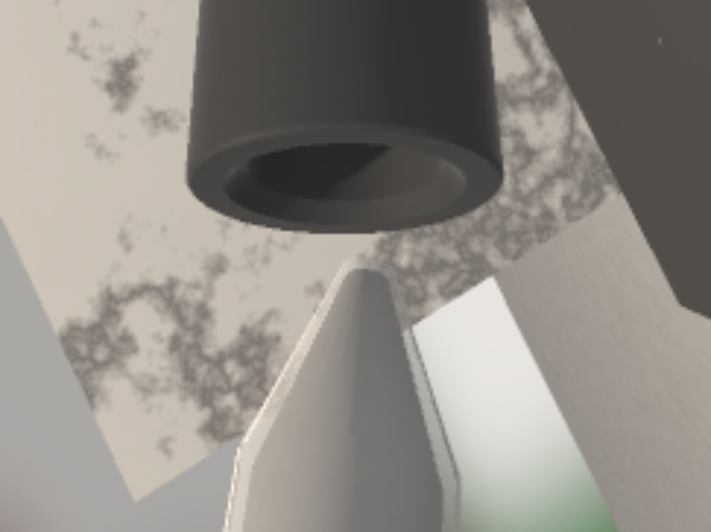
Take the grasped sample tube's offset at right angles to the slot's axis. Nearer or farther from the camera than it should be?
nearer
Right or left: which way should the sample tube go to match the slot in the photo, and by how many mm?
Left, 1.8 mm
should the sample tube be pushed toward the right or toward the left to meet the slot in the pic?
toward the left
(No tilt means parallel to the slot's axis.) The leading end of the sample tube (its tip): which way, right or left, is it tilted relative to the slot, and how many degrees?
Right, 7°
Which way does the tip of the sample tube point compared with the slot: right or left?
Right
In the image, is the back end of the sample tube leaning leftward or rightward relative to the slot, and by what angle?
Leftward, 7°
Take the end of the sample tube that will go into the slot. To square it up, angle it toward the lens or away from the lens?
Toward the lens
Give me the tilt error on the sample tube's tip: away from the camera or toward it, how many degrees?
Away from the camera, 7°
